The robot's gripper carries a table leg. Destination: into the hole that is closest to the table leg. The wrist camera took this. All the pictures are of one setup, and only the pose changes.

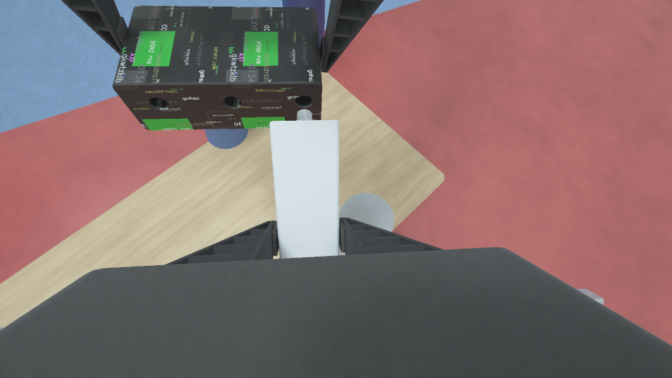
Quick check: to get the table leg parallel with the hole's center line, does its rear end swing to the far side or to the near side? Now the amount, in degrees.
0°
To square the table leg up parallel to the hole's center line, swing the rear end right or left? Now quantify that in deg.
0°
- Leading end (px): (304, 113)
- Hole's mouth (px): (303, 102)

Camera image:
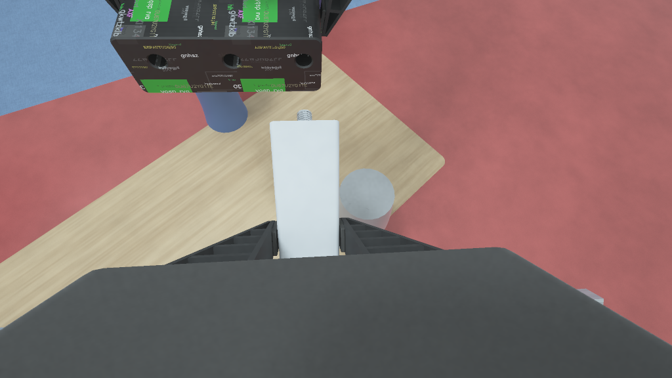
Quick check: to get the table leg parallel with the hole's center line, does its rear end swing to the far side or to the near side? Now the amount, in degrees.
0°
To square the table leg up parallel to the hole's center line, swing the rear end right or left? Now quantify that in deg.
0°
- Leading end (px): (304, 113)
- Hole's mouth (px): (303, 61)

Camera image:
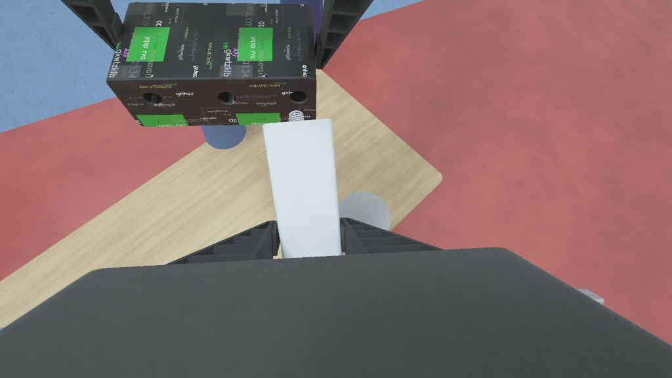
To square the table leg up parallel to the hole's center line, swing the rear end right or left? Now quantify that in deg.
4° left
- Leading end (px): (295, 114)
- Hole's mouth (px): (298, 97)

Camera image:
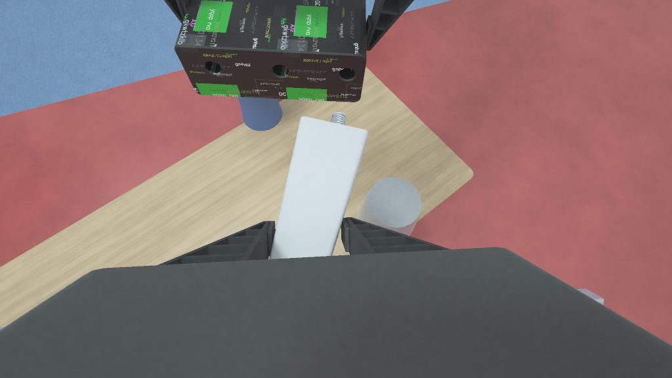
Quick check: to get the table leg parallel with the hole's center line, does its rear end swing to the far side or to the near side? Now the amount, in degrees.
0°
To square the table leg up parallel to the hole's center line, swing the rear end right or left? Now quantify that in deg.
11° right
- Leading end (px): (339, 116)
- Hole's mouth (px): (347, 74)

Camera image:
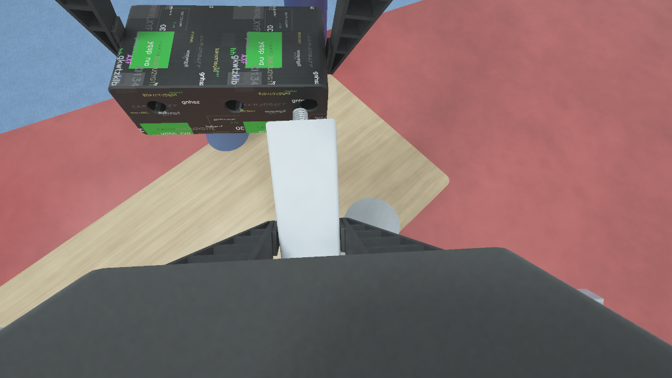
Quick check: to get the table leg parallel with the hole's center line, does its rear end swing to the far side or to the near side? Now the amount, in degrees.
1° to the near side
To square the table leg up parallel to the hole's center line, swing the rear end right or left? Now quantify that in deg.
2° left
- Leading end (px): (300, 112)
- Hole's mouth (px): (309, 105)

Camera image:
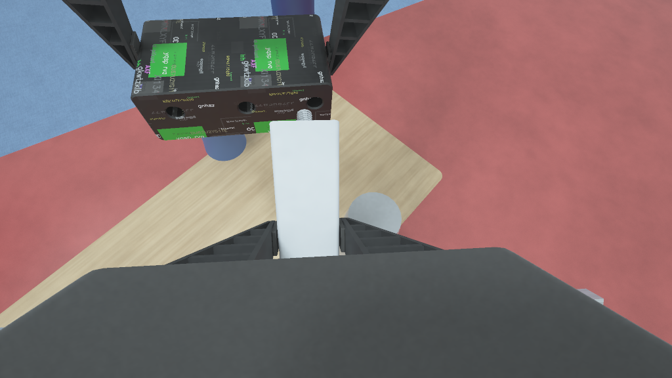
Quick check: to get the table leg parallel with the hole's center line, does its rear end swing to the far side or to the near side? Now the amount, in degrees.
2° to the near side
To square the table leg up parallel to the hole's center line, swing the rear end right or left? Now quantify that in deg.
4° right
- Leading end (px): (304, 113)
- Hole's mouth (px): (314, 103)

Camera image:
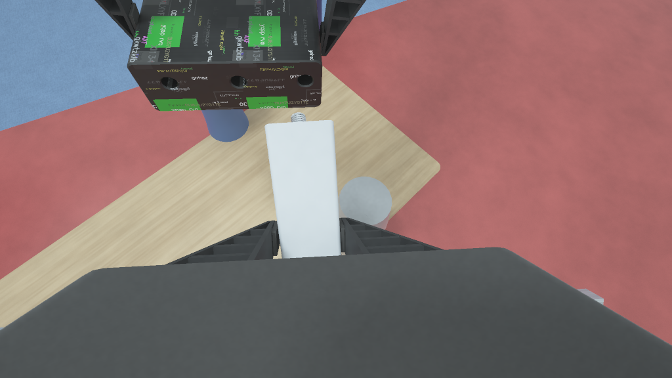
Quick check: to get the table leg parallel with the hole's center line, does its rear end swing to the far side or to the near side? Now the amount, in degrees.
2° to the far side
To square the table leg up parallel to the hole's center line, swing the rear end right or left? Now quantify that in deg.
2° left
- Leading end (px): (298, 116)
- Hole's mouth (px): (305, 81)

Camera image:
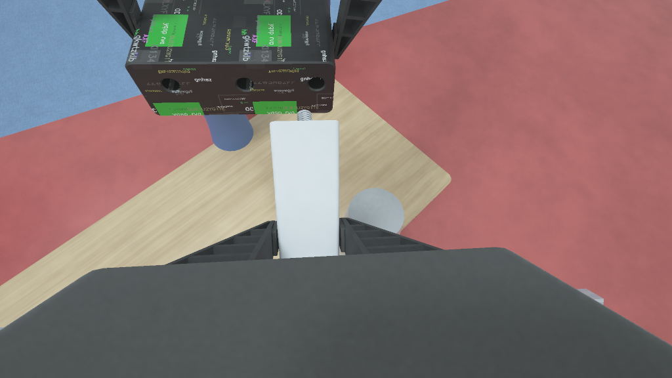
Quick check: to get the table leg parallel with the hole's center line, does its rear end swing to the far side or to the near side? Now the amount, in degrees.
2° to the near side
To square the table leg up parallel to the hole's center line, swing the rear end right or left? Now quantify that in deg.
0°
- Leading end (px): (304, 114)
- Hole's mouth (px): (316, 84)
